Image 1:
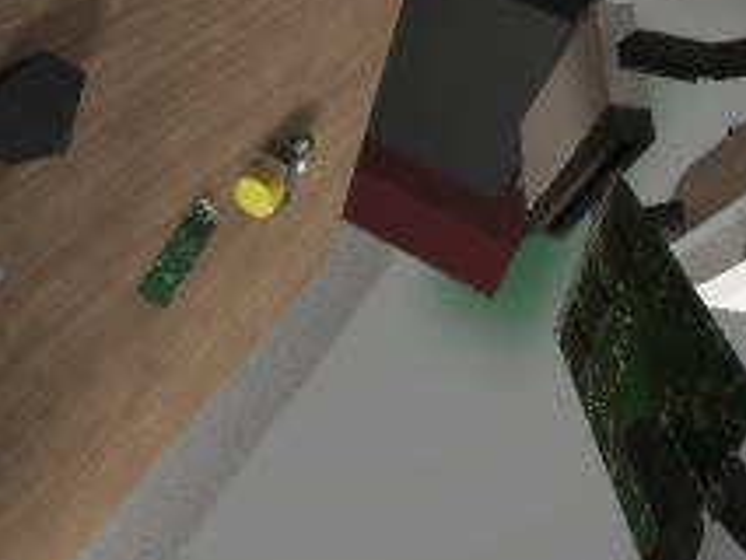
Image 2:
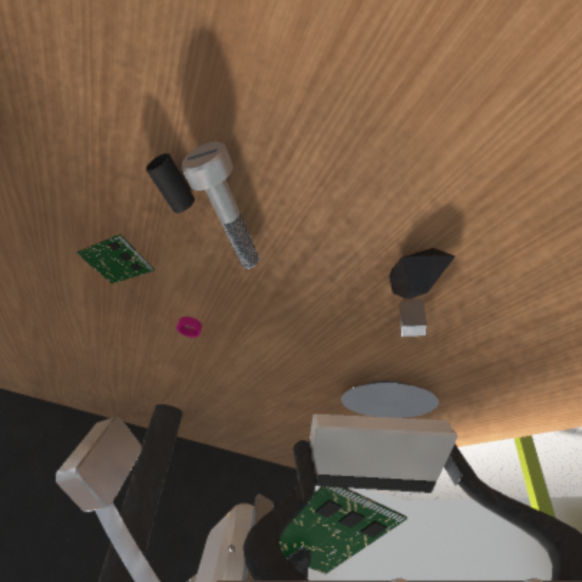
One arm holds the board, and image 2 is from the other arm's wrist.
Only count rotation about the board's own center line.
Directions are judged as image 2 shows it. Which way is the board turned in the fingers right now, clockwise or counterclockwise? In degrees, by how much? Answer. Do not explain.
counterclockwise, 9°

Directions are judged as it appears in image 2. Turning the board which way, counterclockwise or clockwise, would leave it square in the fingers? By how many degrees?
clockwise, 9°

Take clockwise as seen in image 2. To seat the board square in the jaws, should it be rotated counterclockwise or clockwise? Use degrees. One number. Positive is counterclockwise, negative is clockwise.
-9

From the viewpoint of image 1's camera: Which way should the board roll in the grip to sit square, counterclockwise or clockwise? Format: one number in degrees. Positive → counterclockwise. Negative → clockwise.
+9
